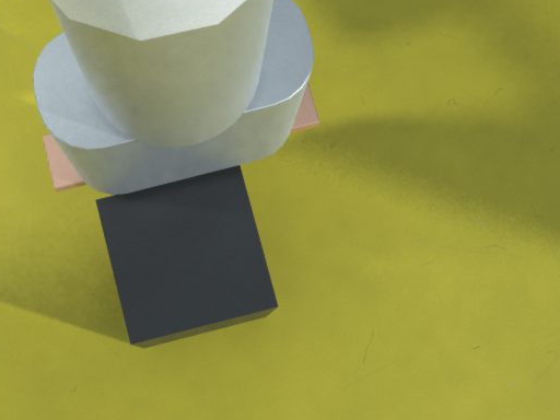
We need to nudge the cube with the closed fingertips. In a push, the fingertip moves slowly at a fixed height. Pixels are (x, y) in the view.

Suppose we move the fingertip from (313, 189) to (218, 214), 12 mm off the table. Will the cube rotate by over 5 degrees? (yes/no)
yes
